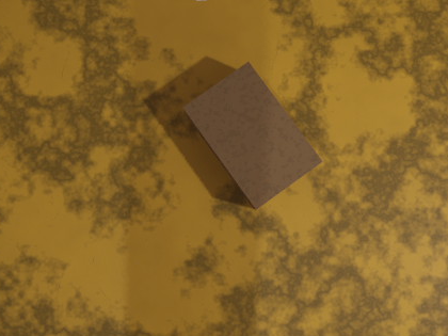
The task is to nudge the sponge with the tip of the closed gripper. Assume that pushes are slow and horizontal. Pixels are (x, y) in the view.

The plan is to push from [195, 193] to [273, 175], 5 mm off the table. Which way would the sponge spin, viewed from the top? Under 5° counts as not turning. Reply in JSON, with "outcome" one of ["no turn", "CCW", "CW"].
{"outcome": "CCW"}
